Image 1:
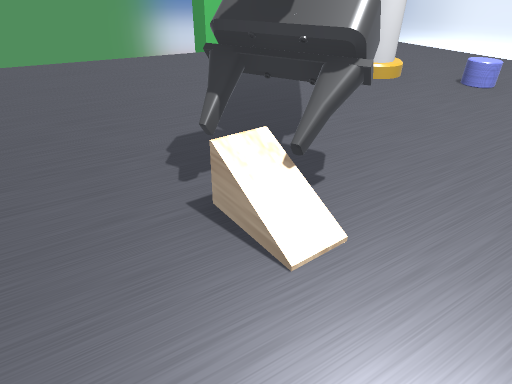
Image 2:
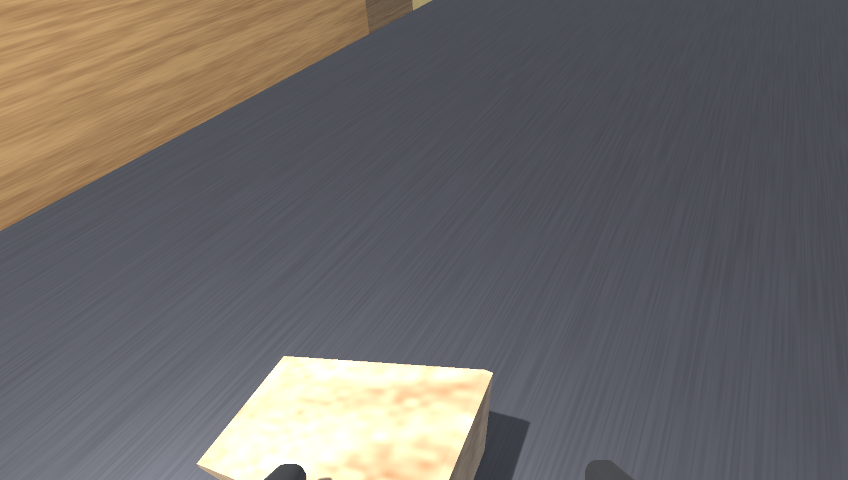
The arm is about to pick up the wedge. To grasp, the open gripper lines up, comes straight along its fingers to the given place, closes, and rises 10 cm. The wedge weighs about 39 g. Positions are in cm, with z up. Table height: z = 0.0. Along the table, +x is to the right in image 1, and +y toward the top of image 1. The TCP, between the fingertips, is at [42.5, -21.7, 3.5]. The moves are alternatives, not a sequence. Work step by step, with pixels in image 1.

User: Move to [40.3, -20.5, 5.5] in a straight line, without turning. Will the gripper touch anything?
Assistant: Path of the gripper's tip: [248, 140] to [211, 102]
Height above the table: 3.5 cm to 5.5 cm
Nothing is in the way.
Answer: No.

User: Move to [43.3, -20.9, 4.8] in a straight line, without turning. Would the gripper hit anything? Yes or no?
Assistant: Path of the gripper's tip: [248, 140] to [261, 116]
Height above the table: 3.5 cm to 4.8 cm
Nothing is in the way.
Answer: No

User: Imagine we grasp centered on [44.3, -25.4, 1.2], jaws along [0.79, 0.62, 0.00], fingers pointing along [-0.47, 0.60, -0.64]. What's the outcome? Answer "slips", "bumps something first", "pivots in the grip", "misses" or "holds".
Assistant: Open fingertips: [236, 226] and [314, 192]
Their height above the table: 1.2 cm
Way in: clear.
The fingers overlap it by 1.1 cm from their tips.
Width at the pads: 3.9 cm
Once gripped, the pads press on it head-on.
Weight: about 39 g
Center of mass: [264, 191]
The pads can hold that.
Answer: holds
